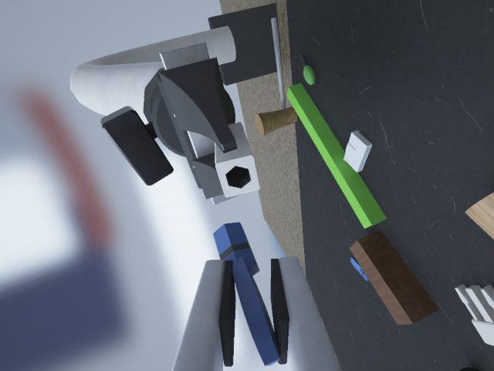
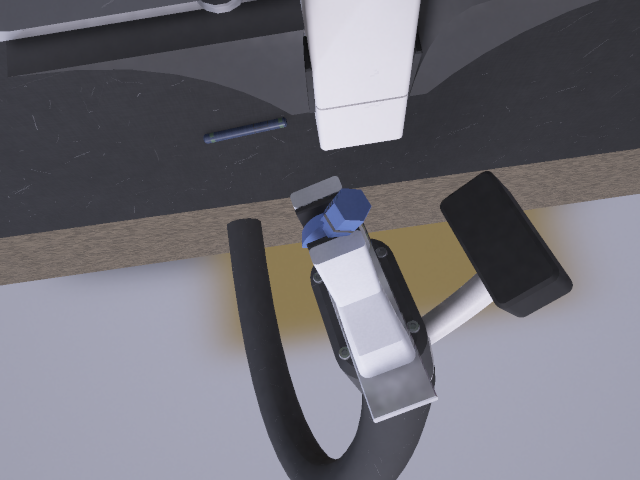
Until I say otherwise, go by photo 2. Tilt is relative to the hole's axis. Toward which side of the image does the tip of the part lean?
Right
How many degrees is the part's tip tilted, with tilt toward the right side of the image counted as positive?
19°
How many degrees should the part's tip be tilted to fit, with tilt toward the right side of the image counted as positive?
-19°
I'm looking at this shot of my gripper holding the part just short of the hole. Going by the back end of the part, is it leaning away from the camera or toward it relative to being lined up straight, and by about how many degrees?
Away from the camera, 7°
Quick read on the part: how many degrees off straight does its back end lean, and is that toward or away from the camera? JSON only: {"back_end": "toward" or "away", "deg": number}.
{"back_end": "away", "deg": 7}
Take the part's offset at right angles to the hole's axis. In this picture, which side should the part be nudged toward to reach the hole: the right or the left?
It should be nudged toward the right.
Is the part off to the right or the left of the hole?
It's off to the left.
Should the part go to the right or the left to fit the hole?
It should go to the right.
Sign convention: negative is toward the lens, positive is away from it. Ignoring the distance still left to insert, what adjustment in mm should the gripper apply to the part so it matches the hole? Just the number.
7
